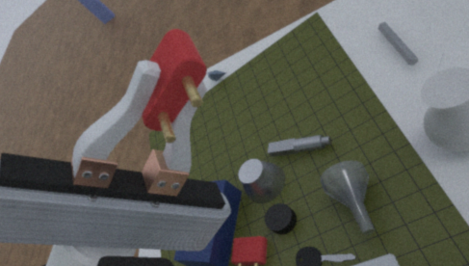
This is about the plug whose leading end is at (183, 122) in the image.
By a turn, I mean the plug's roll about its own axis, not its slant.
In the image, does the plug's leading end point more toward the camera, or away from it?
Toward
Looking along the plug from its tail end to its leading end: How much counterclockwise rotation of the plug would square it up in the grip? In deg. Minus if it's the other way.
-7.9
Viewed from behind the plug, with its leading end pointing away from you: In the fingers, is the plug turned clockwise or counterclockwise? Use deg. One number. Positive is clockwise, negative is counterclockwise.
-7.9
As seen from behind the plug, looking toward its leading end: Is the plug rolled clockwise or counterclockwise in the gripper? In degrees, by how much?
Counterclockwise, 7.9°
